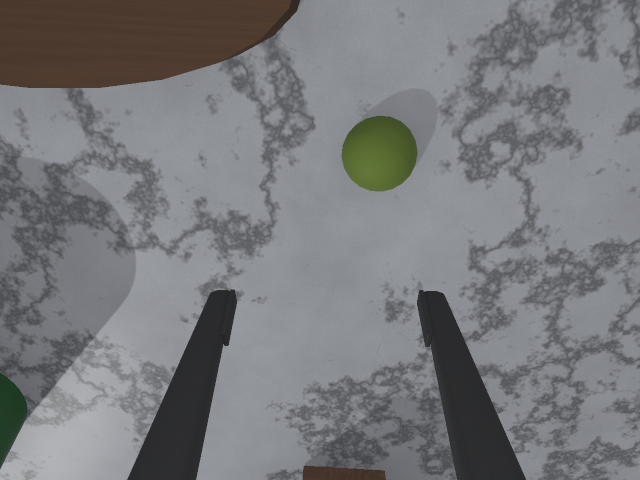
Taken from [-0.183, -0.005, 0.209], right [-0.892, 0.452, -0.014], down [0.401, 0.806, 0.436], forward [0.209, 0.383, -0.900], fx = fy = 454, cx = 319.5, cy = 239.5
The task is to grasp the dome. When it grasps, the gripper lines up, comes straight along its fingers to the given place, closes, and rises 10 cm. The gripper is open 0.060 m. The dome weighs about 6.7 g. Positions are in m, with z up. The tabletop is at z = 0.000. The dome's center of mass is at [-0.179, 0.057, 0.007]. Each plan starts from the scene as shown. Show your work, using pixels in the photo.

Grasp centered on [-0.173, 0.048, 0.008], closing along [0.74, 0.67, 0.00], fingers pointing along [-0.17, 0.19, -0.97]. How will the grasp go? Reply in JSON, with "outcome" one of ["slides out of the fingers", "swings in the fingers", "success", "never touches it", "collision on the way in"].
Open fingertips: [335, 206] and [389, 82]
Their height above the table: 0.008 m
Way in: clear.
The fingers overlap it by 0.006 m from their tips.
They meet a corner or a slope.
That's too steep for friction to hold.
Answer: {"outcome": "slides out of the fingers"}

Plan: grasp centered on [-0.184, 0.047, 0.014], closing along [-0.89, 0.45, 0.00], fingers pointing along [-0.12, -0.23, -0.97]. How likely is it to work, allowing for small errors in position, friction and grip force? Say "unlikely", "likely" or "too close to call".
Open fingertips: [314, 136] and [454, 136]
Their height above the table: 0.014 m
Way in: clear.
The fingers overlap it by 0.002 m from their tips.
They meet a corner or a slope.
That's too steep for friction to hold.
Answer: unlikely
